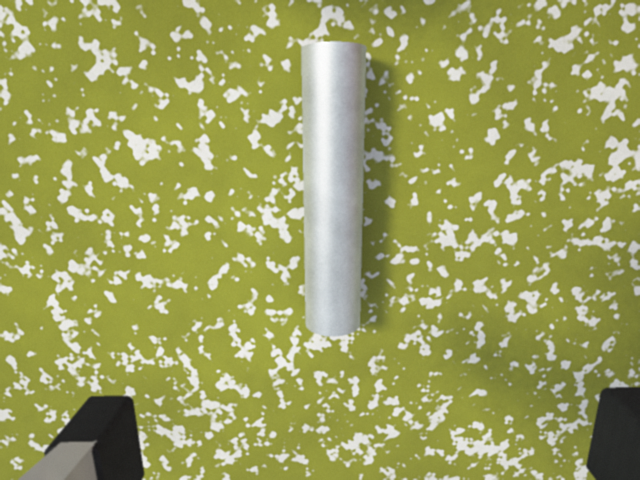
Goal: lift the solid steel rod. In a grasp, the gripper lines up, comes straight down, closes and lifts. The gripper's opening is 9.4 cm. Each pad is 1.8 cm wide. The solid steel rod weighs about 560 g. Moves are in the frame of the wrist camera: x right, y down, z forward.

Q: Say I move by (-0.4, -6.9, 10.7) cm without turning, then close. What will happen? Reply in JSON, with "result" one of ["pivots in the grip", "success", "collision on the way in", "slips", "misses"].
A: {"result": "success"}

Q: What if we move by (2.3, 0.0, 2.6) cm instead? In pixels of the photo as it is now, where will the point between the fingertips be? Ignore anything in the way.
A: (438, 387)

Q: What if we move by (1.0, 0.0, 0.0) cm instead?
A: (416, 432)

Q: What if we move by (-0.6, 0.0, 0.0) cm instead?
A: (335, 432)

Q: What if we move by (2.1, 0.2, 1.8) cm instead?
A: (442, 407)

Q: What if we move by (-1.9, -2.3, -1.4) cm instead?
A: (266, 335)
